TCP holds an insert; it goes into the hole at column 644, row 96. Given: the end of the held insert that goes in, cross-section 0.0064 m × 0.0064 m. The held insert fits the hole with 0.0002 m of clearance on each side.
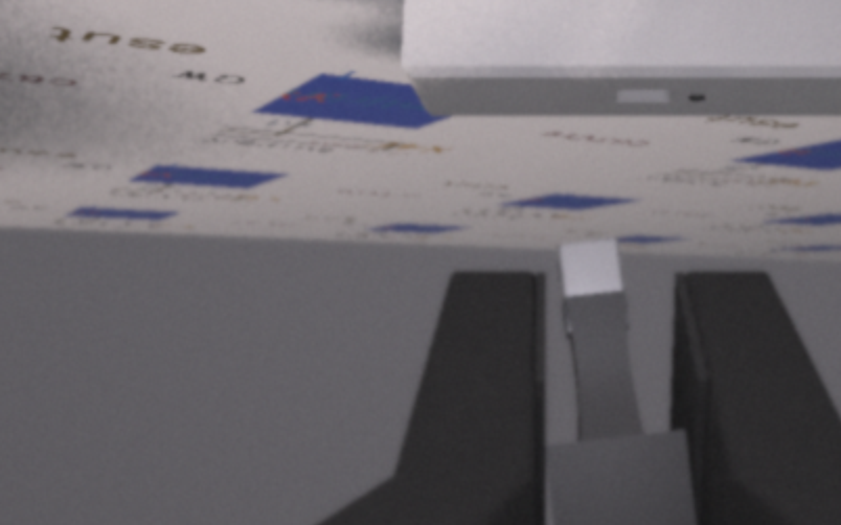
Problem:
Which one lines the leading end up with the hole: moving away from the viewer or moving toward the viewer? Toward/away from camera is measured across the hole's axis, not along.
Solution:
away
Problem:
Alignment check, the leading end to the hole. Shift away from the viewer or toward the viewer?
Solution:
away
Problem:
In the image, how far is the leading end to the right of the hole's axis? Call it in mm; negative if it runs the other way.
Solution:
-7.0
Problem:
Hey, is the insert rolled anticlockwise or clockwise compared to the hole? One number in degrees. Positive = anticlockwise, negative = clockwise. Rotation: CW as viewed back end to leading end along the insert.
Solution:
0
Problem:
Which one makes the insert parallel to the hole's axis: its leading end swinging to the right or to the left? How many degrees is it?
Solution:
right, 6°
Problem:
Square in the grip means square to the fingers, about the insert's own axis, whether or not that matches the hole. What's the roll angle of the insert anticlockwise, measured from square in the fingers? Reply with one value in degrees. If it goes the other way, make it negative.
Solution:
0
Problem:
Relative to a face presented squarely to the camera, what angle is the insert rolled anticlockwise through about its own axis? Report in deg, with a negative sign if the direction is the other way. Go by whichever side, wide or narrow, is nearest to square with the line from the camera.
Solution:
-3
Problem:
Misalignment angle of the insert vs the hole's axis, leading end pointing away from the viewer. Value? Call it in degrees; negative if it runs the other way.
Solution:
6
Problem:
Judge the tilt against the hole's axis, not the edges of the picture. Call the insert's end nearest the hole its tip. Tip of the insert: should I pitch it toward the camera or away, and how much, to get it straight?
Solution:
Toward, 6°
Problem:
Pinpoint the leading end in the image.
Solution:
(586, 246)
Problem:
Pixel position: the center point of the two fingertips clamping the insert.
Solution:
(608, 352)
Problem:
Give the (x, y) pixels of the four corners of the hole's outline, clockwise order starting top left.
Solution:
(619, 90), (675, 90), (668, 101), (616, 101)
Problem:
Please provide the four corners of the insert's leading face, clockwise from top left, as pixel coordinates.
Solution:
(556, 244), (618, 237), (615, 249), (556, 255)
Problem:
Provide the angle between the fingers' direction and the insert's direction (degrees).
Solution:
49°
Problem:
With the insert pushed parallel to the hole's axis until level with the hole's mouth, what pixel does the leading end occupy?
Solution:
(584, 70)
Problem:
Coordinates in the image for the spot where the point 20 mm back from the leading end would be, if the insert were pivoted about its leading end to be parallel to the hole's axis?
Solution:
(589, 459)
